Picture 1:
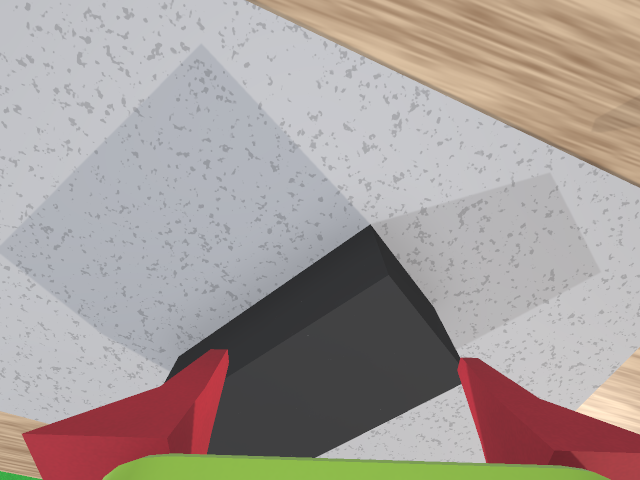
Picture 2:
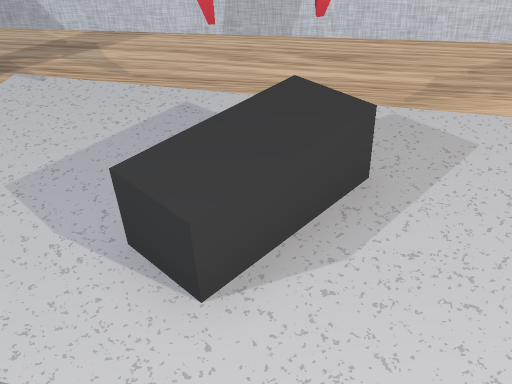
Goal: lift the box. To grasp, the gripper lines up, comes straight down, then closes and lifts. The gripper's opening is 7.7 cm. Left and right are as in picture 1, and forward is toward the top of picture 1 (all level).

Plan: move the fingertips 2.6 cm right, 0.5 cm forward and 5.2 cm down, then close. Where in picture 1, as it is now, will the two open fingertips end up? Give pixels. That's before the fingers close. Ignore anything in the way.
(311, 269) and (476, 275)

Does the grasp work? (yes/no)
no
